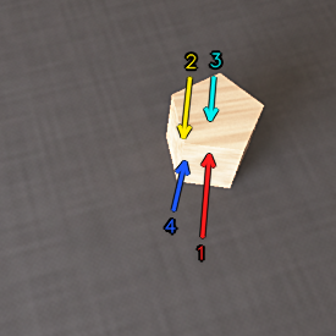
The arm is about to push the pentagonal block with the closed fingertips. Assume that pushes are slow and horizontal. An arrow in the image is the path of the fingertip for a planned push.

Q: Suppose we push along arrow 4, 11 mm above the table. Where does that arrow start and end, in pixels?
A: From [173, 209] to [184, 162]

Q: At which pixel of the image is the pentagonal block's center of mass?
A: [211, 134]

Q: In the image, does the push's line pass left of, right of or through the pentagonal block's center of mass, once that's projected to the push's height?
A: Left of it

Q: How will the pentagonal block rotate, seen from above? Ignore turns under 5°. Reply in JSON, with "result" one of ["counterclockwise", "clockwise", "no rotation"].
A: {"result": "clockwise"}
